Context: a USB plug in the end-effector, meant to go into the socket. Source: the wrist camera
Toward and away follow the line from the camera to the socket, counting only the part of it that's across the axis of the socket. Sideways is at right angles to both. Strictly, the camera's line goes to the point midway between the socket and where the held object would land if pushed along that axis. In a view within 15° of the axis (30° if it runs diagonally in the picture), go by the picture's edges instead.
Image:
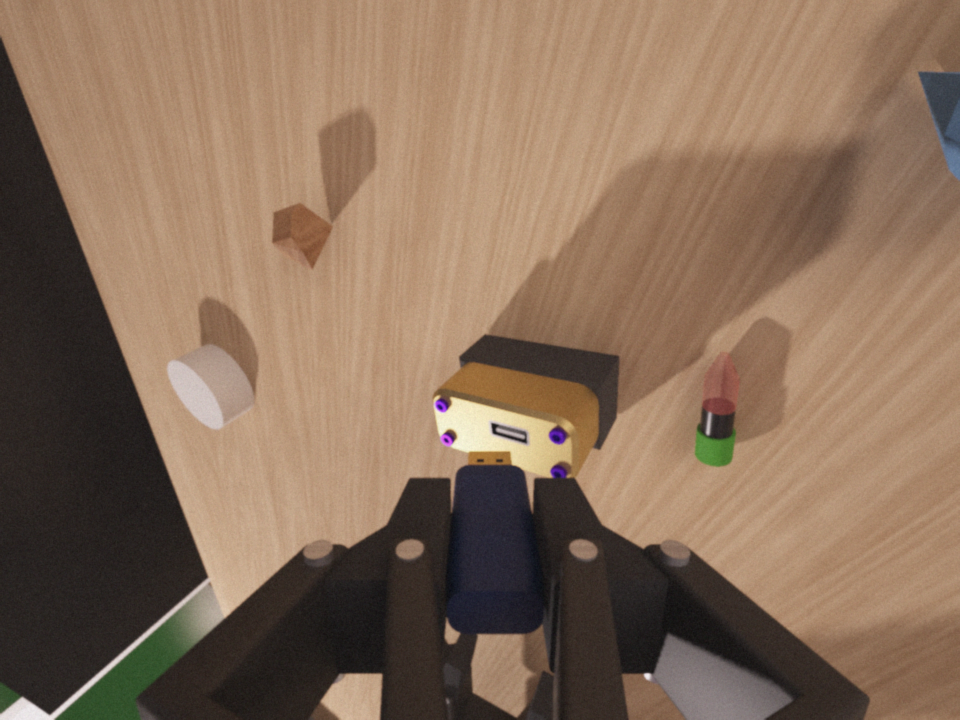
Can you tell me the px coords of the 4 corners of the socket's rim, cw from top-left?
(490, 421), (526, 431), (527, 444), (492, 434)
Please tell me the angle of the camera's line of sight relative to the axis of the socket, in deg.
48°
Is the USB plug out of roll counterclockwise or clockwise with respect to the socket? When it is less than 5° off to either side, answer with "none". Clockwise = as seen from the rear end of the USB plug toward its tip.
none
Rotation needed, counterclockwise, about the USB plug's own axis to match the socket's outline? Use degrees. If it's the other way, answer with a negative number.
3
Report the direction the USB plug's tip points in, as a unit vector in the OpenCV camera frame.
[0.00, -0.31, 0.95]
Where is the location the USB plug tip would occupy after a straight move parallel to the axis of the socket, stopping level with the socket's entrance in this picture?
(508, 432)
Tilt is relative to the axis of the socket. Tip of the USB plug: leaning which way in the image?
Left
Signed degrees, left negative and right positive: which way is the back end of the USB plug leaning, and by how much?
+19°
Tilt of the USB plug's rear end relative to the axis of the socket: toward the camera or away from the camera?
Toward
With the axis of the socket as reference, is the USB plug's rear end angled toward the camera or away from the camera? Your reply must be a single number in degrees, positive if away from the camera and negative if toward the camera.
-28
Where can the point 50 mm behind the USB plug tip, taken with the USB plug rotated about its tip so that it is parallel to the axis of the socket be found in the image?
(371, 608)
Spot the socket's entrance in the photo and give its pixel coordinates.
(508, 432)
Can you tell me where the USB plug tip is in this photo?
(489, 457)
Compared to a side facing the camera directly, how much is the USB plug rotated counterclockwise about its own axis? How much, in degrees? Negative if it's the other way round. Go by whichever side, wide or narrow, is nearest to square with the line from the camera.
-2
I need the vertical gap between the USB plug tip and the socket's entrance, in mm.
12.1 mm
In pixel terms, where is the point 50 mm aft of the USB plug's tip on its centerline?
(494, 597)
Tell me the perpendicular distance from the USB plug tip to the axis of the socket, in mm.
0.0 mm
